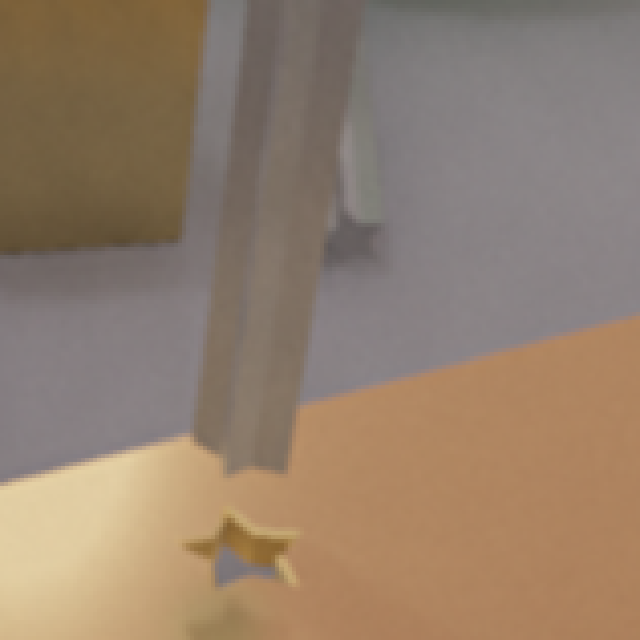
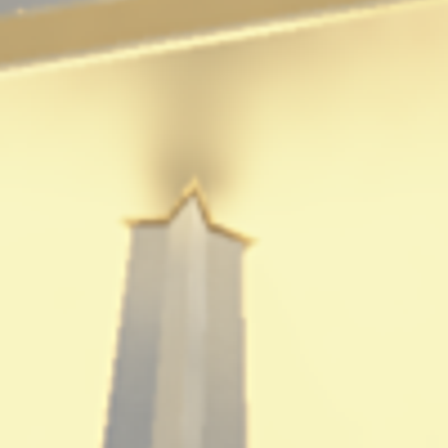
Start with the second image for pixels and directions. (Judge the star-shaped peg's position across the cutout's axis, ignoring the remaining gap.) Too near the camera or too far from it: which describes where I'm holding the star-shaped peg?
Too near the camera.

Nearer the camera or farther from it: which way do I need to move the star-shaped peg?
Farther from it.
